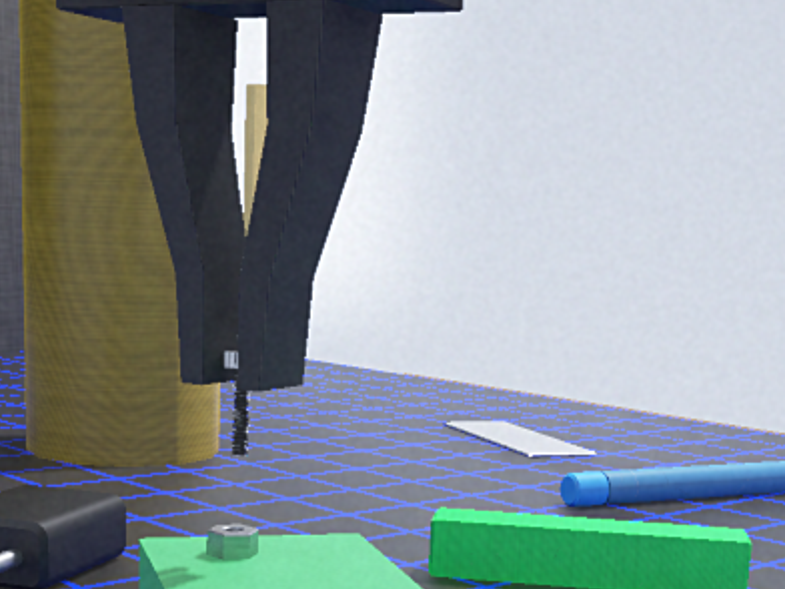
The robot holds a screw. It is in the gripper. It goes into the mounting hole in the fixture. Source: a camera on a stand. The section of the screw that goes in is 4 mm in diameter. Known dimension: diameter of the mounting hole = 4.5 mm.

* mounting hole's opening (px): [232, 529]
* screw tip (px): [239, 455]
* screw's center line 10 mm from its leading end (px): [240, 410]
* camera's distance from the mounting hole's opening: 32.8 cm
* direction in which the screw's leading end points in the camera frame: [-0.05, 0.98, 0.17]
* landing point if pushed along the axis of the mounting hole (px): [237, 530]
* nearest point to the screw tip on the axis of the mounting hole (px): [234, 454]

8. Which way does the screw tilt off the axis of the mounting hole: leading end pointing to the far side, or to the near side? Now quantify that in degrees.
Unclear from this view: probably between 26 degrees to the near side and 2 degrees to the far side. A closer look or another angle would help.

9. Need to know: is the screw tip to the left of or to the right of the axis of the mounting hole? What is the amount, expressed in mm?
right, 1.2 mm

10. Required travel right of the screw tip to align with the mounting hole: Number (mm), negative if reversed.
-1.2
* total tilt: 5 degrees
